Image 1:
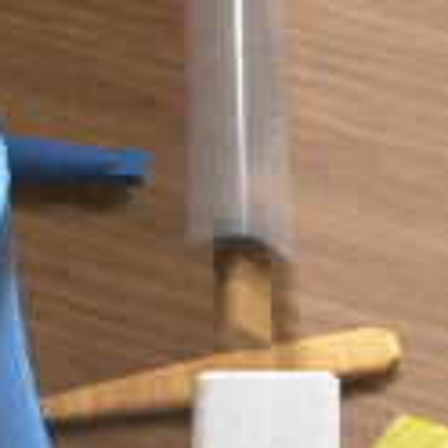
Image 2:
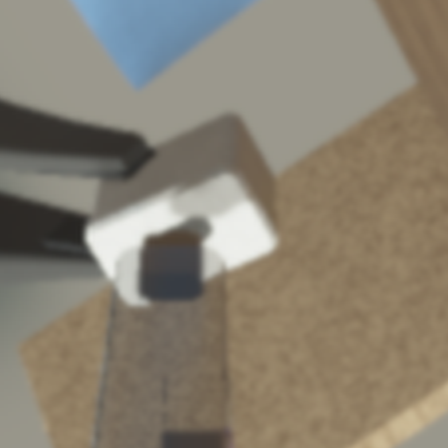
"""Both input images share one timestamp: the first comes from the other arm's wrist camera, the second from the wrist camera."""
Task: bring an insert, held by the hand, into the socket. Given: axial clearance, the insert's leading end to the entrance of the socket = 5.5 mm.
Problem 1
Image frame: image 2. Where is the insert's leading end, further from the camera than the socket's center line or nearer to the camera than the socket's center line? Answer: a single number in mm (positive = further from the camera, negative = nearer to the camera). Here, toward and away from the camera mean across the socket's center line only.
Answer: -2

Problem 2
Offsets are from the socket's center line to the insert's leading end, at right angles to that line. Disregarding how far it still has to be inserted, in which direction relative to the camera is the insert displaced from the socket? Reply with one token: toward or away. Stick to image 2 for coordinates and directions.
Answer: toward

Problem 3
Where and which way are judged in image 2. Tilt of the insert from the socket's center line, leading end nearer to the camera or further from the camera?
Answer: Further

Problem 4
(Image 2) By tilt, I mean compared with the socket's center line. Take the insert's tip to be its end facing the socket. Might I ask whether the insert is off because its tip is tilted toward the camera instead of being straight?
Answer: No

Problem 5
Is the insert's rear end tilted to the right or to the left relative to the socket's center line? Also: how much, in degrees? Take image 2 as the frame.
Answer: 1° right

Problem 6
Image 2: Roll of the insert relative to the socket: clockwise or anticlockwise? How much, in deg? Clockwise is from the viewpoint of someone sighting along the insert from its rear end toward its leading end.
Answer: 27° clockwise

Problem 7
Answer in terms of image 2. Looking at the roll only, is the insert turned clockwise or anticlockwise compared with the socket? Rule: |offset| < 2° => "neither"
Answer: Clockwise
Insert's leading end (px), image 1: [244, 341]
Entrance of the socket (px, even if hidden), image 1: [266, 397]
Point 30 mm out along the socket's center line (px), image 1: [272, 113]
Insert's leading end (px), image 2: [172, 243]
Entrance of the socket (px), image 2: [183, 235]
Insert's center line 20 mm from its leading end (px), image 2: [168, 322]
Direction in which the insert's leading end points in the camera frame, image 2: [0.01, -0.26, 0.97]
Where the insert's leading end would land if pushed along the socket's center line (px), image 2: [175, 221]
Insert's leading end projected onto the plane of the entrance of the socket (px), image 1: [242, 397]
